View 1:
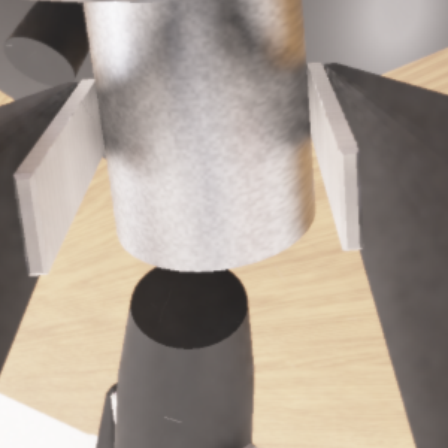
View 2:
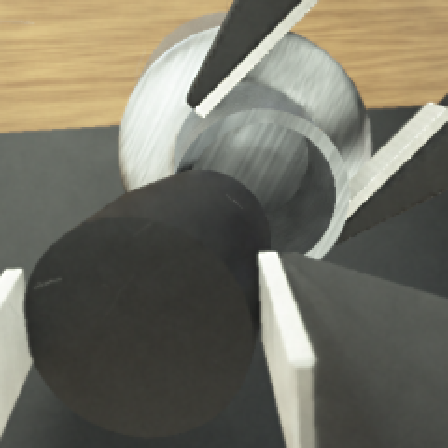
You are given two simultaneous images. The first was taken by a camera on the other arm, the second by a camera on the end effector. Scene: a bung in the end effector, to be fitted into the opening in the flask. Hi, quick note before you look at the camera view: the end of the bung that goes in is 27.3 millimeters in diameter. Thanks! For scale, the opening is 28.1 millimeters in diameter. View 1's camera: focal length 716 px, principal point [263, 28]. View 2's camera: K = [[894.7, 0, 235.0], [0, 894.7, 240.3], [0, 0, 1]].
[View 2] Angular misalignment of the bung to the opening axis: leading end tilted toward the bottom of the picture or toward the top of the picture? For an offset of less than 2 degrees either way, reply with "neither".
neither
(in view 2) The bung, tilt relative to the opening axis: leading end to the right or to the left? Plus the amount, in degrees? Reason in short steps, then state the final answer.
Leading end at [203, 235]
30 mm back along its center line: [155, 302]
If it were straight, that would be at [207, 298]
The difference has a component of 52.4 px to the left
At about 7.66 px/mm, that's 52.4 / 7.66 = 6.8 mm
Its rear end leans asin(6.8 / 30) = 13° that way, so its leading end points to the right
So: right, 13 degrees
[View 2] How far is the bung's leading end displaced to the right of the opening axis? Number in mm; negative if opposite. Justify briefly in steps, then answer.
Leading end at [203, 235], opening at [261, 197]
Gap along the axis ≈ 22.5 mm
Pushed straight in, it lands at [200, 203]
Its miss has a component of 60.8 px to the left
Scale that way ≈ 5.35 px/mm
Offset = 60.8 / 5.35 = 11.4 mm
So: -11.4
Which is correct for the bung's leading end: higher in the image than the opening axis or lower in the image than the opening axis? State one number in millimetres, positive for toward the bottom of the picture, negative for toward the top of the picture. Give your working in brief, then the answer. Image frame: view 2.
Leading end at [203, 235], opening at [261, 197]
Gap along the axis ≈ 22.5 mm
Pushed straight in, it lands at [200, 203]
Its miss has a component of 4.3 px toward the bottom of the picture
Scale that way ≈ 5.21 px/mm
Offset = 4.3 / 5.21 = 0.8 mm
So: +0.8
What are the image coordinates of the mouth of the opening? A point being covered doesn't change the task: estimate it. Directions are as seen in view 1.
[216, 213]
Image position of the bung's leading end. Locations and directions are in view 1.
[189, 300]
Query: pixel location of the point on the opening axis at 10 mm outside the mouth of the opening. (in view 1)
[222, 265]
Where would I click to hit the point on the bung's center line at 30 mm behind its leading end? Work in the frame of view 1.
[185, 408]
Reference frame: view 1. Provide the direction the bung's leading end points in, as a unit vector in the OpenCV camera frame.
[0.07, -0.90, -0.42]
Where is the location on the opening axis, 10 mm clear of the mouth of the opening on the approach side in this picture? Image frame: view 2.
[266, 211]
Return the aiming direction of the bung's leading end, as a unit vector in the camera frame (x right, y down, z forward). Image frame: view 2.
[0.17, -0.30, 0.94]
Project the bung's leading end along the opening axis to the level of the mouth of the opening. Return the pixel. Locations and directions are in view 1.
[176, 192]
